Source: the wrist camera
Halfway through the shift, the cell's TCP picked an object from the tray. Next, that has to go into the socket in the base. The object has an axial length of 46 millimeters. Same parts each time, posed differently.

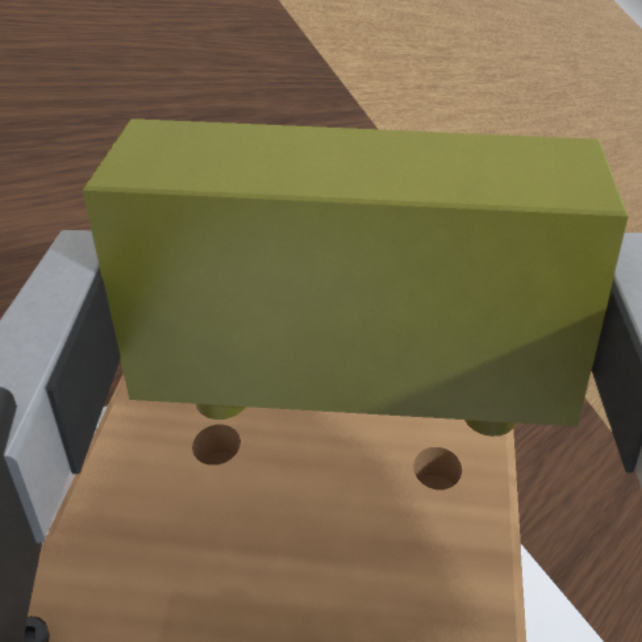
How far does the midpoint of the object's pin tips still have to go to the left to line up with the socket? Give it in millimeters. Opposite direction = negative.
5
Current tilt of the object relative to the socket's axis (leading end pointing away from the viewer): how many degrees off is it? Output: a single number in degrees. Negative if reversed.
-1.9
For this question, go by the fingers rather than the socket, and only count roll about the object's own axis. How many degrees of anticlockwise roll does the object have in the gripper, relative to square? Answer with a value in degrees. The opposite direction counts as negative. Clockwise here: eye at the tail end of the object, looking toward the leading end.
-4.3
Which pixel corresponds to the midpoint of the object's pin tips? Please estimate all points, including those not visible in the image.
[355, 408]
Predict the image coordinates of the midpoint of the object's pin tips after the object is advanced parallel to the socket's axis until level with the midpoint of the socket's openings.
[352, 506]
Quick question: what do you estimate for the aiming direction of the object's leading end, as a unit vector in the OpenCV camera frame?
[-0.01, 0.84, 0.54]

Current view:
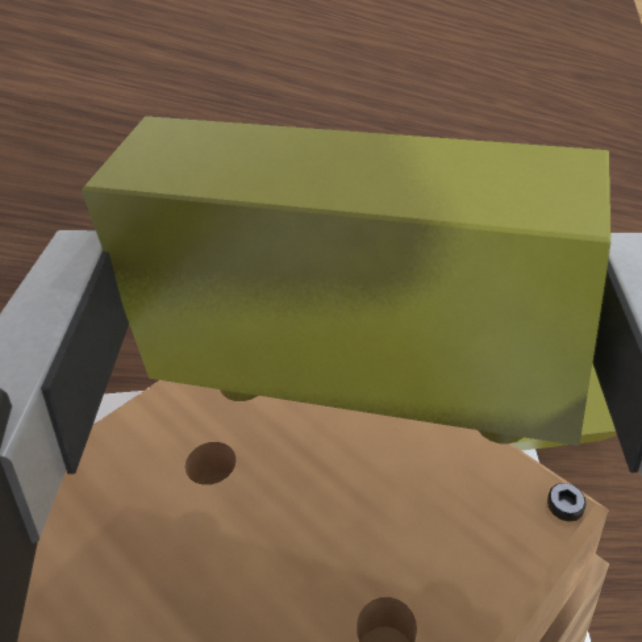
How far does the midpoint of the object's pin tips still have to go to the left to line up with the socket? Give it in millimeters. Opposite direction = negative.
13
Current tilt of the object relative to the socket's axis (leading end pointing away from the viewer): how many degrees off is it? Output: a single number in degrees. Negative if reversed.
3.1
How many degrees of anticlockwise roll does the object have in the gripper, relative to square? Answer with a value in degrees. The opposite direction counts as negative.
-14.0
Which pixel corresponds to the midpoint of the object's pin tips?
[368, 401]
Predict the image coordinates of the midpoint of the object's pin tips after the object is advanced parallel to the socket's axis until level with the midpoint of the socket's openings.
[367, 488]
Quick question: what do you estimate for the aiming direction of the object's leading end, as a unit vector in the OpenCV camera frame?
[0.07, 0.81, 0.58]

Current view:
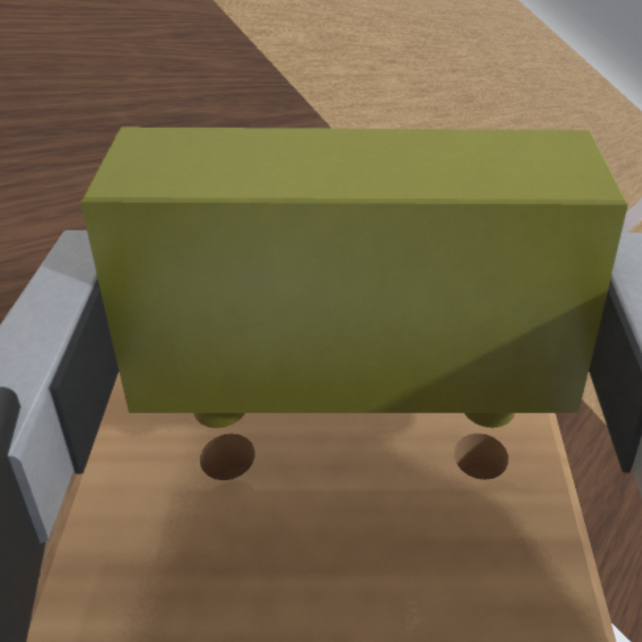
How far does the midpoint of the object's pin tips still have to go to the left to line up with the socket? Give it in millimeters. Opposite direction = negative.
0
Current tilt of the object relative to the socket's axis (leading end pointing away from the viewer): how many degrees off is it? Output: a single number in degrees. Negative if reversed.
0.0
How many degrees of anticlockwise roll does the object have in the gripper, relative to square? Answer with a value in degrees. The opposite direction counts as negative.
0.0
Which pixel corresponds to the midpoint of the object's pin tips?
[355, 408]
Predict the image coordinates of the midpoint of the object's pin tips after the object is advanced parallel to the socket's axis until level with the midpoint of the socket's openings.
[354, 456]
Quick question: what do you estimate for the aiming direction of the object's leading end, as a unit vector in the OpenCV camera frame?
[-0.01, 0.84, 0.54]

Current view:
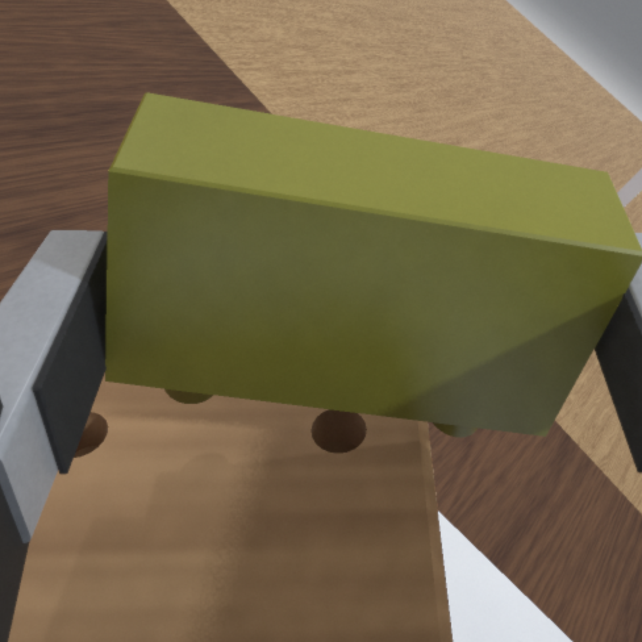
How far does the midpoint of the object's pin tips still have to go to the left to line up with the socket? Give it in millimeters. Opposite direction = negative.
19
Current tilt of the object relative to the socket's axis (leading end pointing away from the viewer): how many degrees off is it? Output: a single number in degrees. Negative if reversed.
4.6
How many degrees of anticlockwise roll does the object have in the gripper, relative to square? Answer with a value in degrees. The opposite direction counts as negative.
-0.3
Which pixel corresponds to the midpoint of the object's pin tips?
[324, 400]
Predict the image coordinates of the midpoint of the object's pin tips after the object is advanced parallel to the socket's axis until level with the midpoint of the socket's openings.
[325, 430]
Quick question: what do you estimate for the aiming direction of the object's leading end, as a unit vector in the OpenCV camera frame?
[-0.21, 0.80, 0.56]
